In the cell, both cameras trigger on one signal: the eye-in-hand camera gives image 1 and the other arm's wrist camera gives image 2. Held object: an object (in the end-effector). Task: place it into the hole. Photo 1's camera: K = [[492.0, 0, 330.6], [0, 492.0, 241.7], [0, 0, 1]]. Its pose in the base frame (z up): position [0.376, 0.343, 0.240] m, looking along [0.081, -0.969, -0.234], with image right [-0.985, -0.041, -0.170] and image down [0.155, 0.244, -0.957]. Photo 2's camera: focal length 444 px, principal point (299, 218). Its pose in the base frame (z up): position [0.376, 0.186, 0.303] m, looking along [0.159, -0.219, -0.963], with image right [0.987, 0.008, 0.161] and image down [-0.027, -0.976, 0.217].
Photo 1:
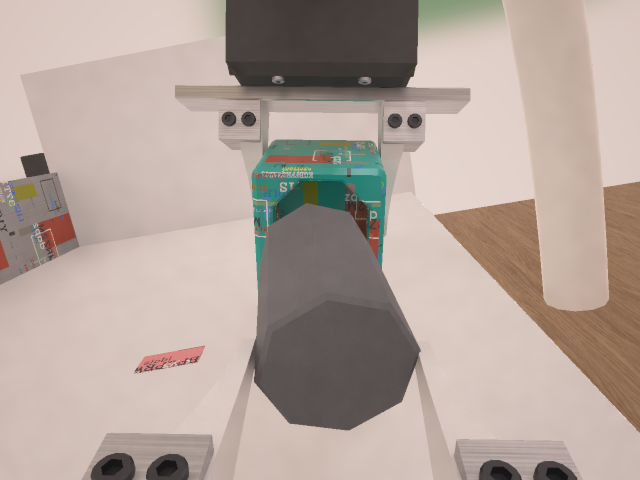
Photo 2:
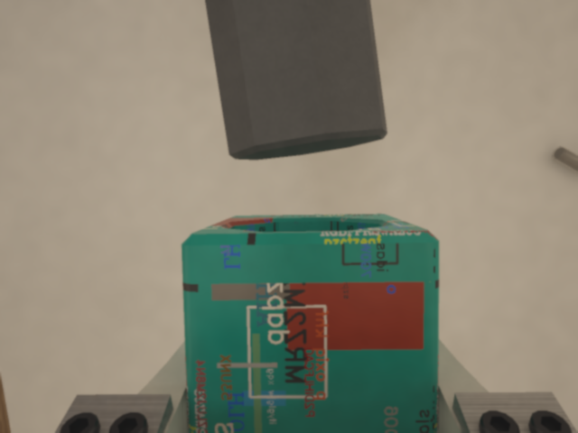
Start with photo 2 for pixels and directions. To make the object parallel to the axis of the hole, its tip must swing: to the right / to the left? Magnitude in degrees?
7 degrees left
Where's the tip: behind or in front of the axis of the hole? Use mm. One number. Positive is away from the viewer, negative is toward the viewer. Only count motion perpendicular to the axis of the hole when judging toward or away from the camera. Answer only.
+3
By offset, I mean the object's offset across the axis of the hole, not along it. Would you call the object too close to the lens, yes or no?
No
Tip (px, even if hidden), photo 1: (315, 254)
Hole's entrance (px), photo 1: (321, 228)
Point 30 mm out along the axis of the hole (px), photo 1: (317, 261)
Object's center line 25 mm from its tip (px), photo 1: (322, 287)
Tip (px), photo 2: (310, 149)
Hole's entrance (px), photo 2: (305, 223)
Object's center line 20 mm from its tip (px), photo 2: (298, 64)
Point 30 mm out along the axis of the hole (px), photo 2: (303, 94)
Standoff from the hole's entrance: 18 mm
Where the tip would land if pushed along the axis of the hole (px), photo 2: (311, 222)
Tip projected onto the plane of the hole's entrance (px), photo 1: (317, 235)
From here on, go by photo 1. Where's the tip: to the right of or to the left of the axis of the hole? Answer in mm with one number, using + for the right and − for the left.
-1
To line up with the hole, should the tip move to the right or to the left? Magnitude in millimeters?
1 mm right
